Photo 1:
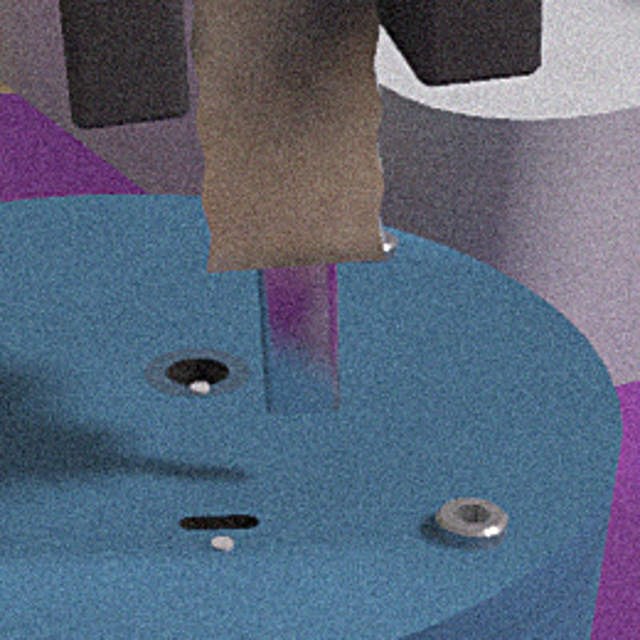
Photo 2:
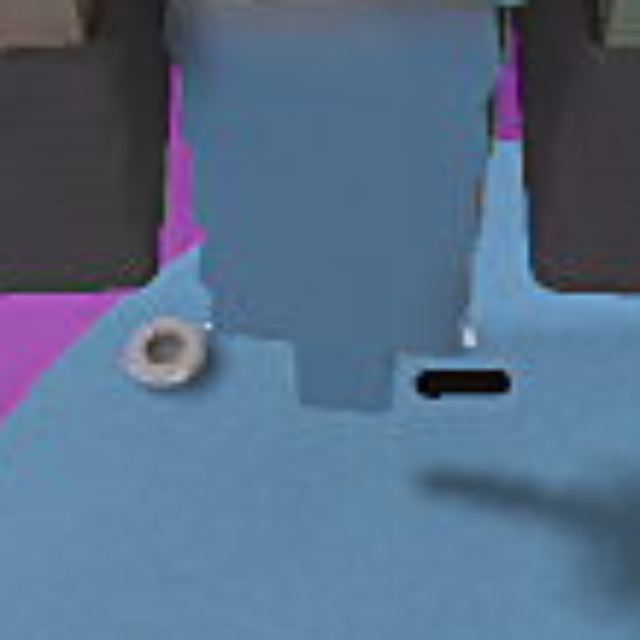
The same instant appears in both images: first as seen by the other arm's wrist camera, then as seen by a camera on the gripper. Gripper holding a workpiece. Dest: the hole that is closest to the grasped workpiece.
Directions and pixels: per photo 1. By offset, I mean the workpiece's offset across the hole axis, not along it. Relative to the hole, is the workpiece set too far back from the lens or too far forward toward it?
Too far back from the lens, 7.4 mm.
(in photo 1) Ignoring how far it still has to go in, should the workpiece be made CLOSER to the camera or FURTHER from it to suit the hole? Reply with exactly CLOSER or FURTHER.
CLOSER
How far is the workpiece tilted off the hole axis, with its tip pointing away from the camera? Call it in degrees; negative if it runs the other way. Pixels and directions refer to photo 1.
-4
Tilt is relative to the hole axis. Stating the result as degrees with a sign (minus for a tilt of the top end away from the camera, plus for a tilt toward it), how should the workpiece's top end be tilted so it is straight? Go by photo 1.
+4°
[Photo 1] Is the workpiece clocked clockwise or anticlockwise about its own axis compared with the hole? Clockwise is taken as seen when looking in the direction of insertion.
clockwise
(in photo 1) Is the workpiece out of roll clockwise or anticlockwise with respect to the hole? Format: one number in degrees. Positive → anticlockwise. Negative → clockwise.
-6
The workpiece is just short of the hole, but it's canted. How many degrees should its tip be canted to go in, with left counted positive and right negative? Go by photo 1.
+5°
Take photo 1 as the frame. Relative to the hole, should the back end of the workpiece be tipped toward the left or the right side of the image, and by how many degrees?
Toward the right side, 5 degrees
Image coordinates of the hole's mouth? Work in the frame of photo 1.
[218, 522]
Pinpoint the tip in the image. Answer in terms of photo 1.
[303, 409]
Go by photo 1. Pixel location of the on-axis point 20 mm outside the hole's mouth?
[221, 331]
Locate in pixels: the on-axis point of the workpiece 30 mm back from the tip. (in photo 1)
[288, 94]
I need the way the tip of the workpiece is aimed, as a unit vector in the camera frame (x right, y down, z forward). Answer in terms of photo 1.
[0.13, 0.86, 0.49]
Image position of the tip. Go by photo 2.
[344, 398]
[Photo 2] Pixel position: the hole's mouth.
[462, 383]
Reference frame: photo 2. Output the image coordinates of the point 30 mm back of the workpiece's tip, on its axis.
[344, 131]
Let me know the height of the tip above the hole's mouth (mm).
8.3 mm
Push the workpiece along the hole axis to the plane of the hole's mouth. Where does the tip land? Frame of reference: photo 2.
[352, 458]
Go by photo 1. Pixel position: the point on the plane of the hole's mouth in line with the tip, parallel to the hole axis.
[300, 484]
